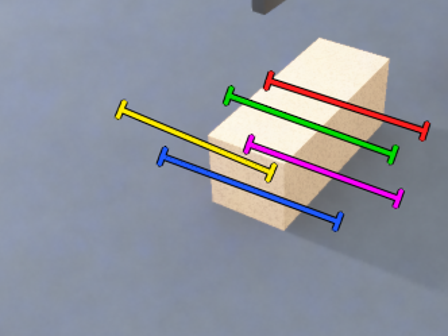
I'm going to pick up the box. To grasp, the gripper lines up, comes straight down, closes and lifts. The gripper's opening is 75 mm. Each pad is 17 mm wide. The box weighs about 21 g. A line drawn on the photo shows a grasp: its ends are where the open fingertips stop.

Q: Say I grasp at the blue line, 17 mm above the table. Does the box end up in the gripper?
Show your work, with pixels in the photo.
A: Open fingertips: [162, 156] and [337, 221]
Way in: clear.
The fingers overlap it by 14 mm from their tips.
Width at the pads: 31 mm
Once gripped, the pads press on it head-on.
Weight: about 21 g
Center of mass: [302, 128], 40 mm horizontally from the middle of where it's gripped
The pads can hold that.
Answer: Yes.
